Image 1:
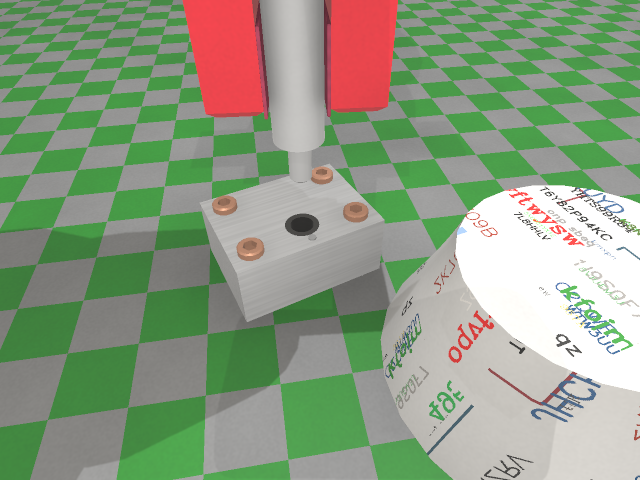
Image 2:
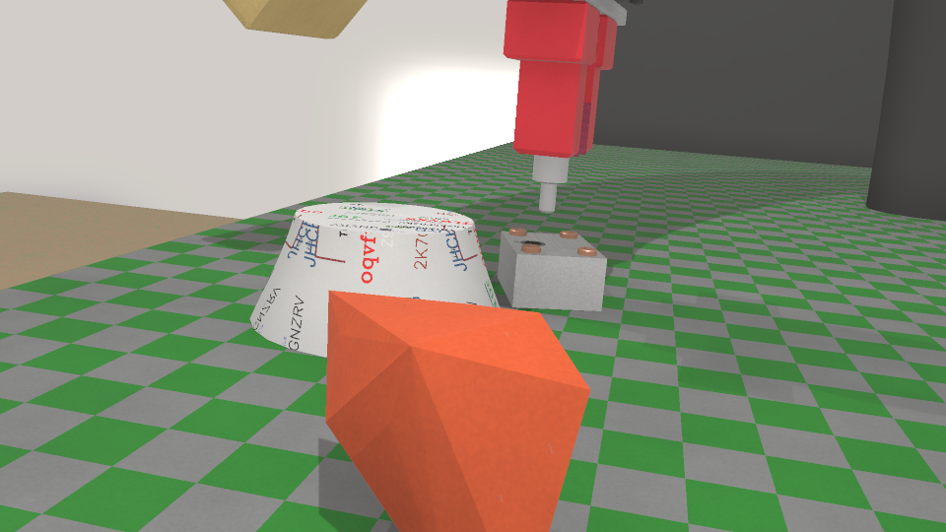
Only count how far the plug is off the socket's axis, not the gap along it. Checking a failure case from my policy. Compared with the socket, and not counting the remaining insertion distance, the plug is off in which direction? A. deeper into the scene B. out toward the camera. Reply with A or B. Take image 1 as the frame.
A
